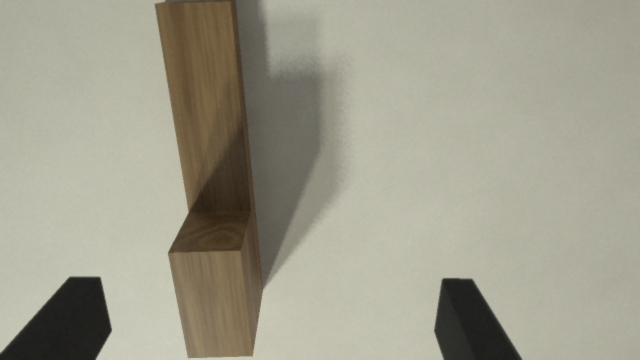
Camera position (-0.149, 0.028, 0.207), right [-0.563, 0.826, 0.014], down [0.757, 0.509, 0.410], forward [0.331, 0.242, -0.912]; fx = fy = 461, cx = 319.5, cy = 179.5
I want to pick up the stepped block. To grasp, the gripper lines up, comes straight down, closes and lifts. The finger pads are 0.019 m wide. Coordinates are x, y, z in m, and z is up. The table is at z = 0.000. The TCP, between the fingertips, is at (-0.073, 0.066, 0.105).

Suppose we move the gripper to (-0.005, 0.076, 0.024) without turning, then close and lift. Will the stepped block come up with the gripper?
Yes
